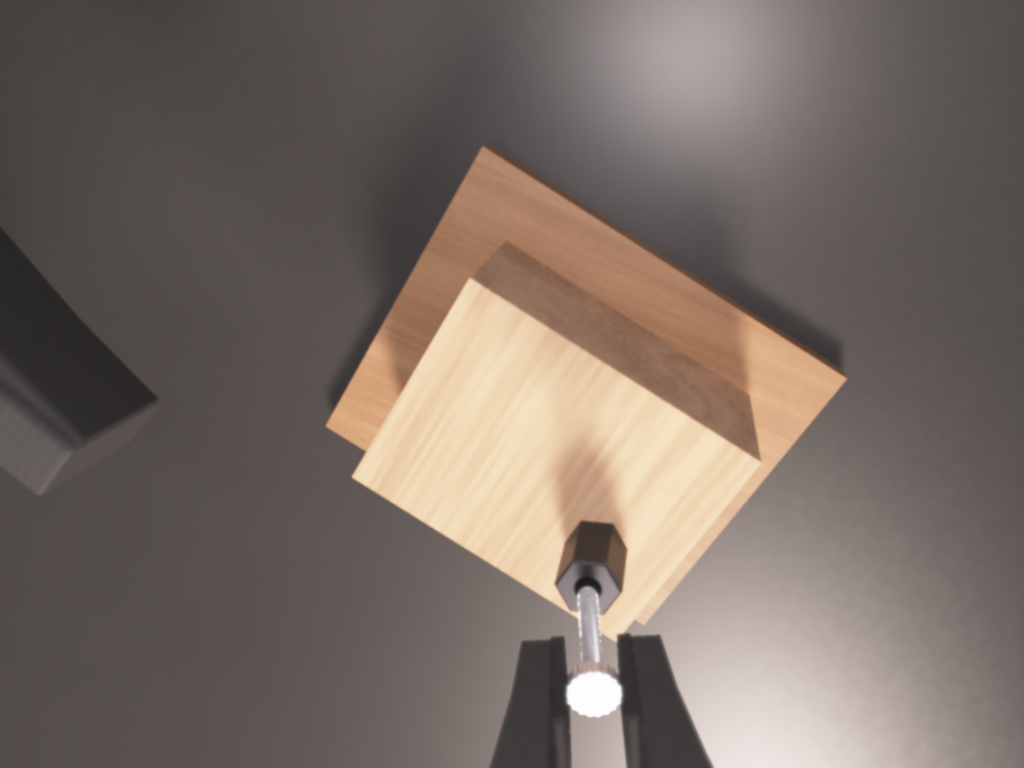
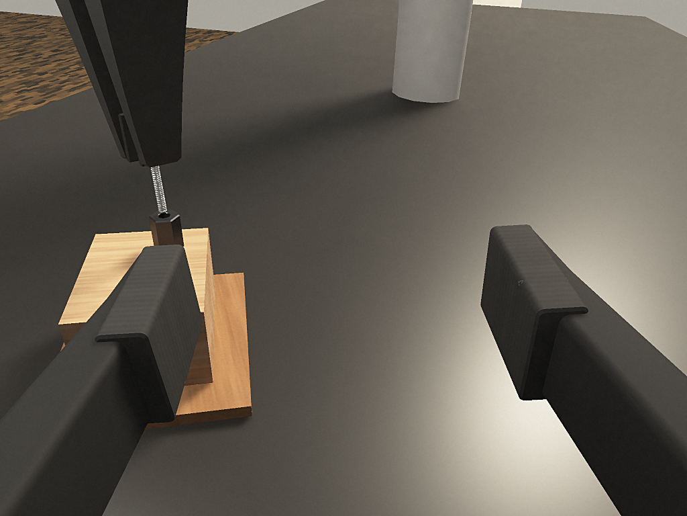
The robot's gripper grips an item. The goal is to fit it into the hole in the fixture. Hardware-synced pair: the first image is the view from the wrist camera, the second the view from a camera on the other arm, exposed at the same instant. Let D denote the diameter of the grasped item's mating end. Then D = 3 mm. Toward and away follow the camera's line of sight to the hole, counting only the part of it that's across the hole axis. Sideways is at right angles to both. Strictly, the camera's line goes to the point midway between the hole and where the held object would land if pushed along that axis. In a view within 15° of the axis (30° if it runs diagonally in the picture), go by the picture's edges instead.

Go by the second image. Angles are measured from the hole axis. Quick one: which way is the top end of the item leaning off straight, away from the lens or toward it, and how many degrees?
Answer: Away from the lens, 8°

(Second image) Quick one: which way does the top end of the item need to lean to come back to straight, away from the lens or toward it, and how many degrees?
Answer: Toward the lens, 8°
